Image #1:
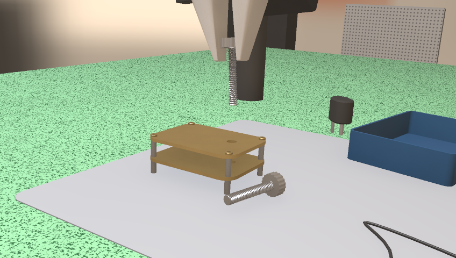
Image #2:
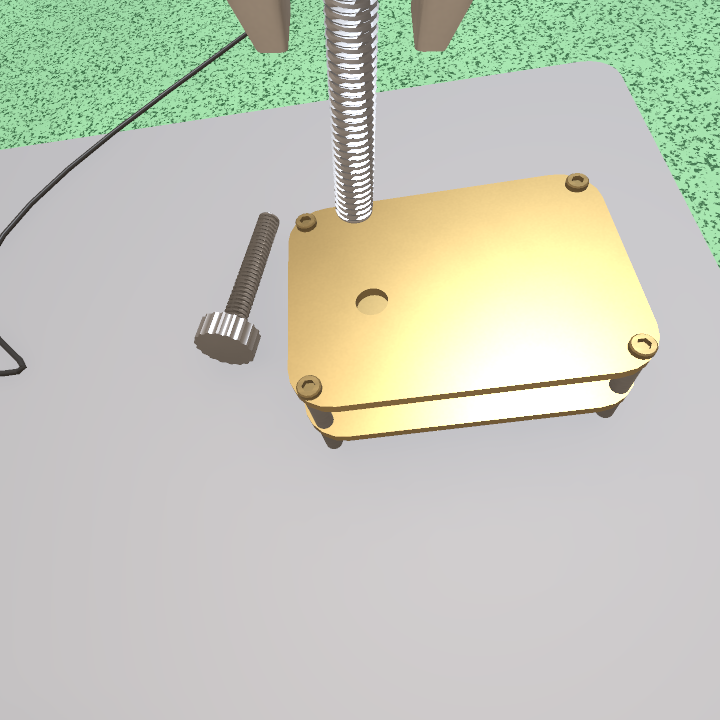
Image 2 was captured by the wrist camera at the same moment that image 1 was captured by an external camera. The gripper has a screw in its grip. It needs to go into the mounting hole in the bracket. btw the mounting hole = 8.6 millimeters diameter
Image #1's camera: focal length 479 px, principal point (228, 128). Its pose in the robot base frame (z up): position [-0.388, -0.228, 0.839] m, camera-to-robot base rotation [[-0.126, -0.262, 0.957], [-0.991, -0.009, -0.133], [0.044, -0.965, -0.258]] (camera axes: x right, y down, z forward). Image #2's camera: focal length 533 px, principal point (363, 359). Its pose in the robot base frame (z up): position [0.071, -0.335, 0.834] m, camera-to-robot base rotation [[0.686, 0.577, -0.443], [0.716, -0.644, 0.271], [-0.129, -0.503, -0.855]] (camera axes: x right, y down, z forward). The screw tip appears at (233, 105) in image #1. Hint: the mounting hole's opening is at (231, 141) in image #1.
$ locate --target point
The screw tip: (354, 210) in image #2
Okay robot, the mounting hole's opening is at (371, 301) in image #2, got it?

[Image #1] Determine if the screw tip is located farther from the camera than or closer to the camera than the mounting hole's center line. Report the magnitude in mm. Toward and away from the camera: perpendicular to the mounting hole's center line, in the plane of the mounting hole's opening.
0 mm

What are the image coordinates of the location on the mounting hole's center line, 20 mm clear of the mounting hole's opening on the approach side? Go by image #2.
(361, 249)

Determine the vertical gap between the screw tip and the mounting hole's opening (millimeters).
32 mm

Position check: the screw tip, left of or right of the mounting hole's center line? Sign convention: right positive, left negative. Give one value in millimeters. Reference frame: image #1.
0

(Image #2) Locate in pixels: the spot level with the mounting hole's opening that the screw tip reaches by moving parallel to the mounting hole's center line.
(371, 300)

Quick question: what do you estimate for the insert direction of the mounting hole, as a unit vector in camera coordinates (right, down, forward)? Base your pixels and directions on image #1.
[-0.04, 0.97, 0.26]

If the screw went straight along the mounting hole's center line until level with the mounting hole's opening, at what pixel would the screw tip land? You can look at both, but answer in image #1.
(231, 141)

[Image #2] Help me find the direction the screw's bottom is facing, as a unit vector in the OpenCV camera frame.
[-0.01, 0.44, 0.90]

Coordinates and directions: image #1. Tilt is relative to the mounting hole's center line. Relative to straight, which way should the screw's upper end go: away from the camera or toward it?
Its upper end should go toward the camera.

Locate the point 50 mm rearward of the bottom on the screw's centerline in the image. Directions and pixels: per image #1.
(232, 45)

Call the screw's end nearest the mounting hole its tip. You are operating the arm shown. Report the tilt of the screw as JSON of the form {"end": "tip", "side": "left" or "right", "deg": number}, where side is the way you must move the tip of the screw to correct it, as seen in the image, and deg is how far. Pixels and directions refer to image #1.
{"end": "tip", "side": "left", "deg": 4}

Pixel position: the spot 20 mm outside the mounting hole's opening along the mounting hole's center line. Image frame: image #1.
(232, 118)
